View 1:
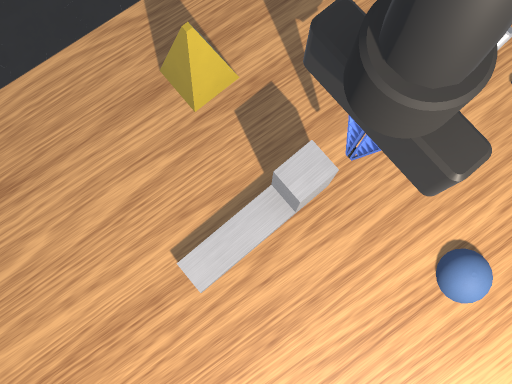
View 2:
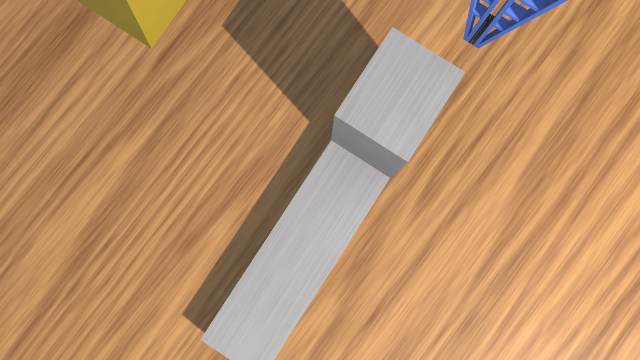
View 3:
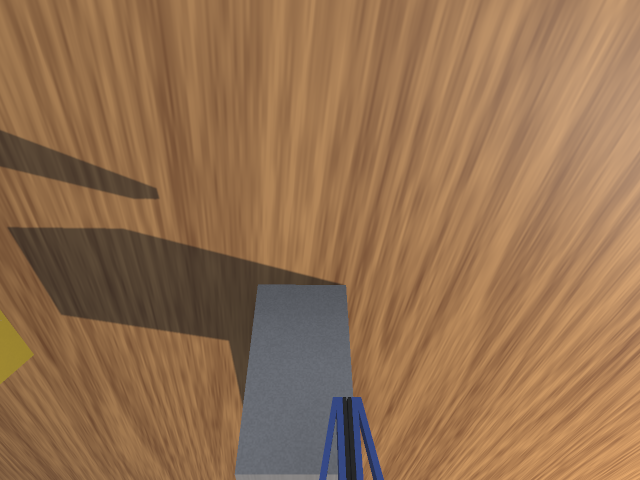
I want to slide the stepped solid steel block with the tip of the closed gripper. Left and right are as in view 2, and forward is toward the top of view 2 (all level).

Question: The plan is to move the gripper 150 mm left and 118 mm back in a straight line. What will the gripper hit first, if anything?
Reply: The stepped solid steel block
